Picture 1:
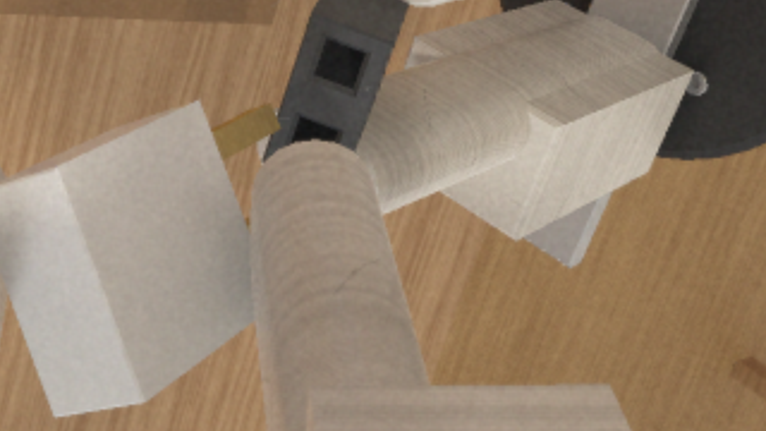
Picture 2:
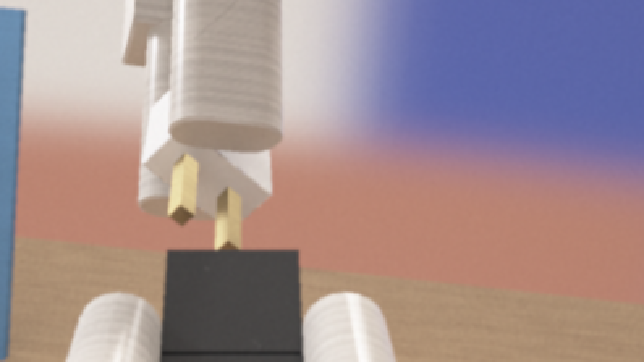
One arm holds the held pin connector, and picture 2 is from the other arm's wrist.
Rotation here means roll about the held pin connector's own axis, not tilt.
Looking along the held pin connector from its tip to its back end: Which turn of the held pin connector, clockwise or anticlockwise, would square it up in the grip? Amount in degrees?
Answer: anticlockwise, 26.0°
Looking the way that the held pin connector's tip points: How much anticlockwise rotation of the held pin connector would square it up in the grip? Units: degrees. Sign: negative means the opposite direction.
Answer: -26.0
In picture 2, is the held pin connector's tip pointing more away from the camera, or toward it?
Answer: toward
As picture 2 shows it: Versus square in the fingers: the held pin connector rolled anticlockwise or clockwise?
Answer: clockwise
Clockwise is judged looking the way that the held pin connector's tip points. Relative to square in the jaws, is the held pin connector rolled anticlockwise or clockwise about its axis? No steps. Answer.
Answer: anticlockwise
